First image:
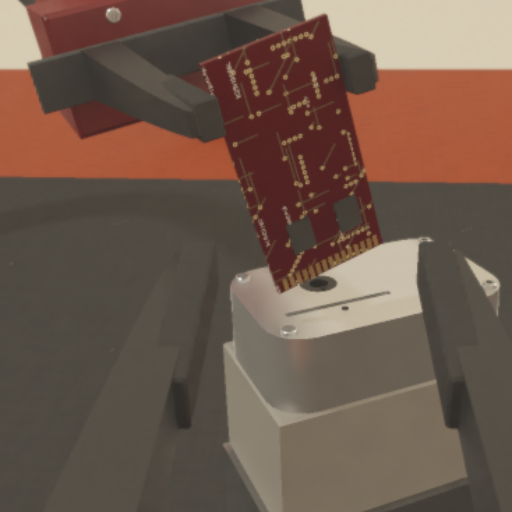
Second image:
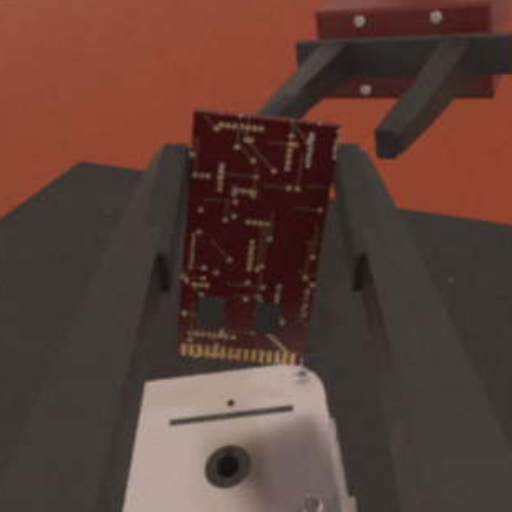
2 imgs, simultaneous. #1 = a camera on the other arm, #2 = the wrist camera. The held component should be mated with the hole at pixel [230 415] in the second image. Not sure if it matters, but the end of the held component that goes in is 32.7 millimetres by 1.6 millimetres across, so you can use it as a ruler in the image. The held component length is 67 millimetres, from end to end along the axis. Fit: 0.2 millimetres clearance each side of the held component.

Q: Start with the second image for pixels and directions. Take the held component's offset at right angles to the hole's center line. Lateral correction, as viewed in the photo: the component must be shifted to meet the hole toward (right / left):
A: Left

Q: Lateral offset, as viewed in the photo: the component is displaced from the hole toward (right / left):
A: Right

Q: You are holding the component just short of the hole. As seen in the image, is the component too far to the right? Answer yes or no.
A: Yes

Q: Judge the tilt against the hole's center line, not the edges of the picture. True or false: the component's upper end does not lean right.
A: false

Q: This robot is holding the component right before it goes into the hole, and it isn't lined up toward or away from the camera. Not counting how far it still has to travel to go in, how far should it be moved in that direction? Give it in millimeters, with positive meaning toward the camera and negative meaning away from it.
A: +3.6 mm
